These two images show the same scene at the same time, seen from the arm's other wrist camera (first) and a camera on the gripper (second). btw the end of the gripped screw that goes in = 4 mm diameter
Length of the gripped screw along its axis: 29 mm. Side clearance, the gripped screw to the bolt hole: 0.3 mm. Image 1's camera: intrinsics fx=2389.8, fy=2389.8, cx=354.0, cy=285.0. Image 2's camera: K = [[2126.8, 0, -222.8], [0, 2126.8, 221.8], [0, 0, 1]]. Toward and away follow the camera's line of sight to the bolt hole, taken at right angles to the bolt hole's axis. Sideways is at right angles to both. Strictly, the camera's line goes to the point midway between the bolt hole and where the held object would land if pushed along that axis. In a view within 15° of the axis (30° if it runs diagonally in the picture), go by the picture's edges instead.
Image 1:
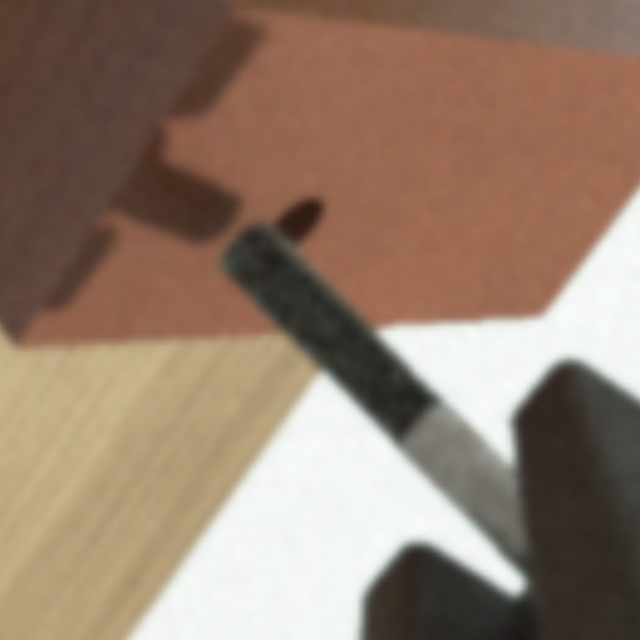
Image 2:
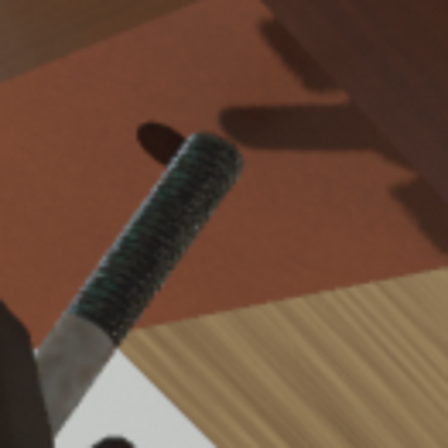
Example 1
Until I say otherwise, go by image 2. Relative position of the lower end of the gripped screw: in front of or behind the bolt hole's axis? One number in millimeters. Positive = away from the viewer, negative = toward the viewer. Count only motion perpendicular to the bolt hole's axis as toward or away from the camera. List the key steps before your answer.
Image 2: leading end at [218, 150], bolt hole at [166, 146]
Image 1: leading end at [244, 244], bolt hole at [294, 226]
Let g be the gap along the axis, d the offset away from image 2's camera, and s the offset to the right in image 2
s ≈ 2.9 mm
In image 2 it looks -1.6 mm out along the axis: 0.85 g + 0.53 d - 0.01 s = -1.6
In image 1 it looks -2.7 mm across the axis (right is positive): 0.76 d + 0.65 s = -2.7
Solving: g = 1.9 mm, d = -6.0 mm
=> -6.0
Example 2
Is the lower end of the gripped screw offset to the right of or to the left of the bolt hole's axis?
right
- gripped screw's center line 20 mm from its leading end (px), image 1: [485, 489]
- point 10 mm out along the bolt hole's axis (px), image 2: [89, 256]
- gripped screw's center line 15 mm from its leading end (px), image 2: [90, 330]
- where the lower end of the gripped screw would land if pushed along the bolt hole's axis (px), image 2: [233, 129]
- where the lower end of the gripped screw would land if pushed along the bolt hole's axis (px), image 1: [224, 222]
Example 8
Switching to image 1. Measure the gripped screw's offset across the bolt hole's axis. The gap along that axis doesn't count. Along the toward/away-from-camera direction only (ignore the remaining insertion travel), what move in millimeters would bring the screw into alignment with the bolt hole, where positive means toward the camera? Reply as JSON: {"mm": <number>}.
{"mm": -6.1}
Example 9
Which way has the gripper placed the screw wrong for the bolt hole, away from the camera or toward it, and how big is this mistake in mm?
Toward the camera, 6.1 mm.
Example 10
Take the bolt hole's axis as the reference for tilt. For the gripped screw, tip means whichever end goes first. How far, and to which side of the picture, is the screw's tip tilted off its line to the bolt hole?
2° to the left
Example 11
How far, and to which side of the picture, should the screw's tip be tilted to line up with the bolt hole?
2° to the right
